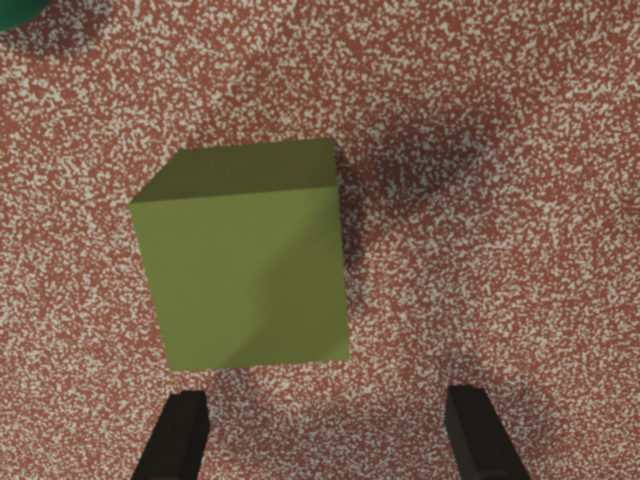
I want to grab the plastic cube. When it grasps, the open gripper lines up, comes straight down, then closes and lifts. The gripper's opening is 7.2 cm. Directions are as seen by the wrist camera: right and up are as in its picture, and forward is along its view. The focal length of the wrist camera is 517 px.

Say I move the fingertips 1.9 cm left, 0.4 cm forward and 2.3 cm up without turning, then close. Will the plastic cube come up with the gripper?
No
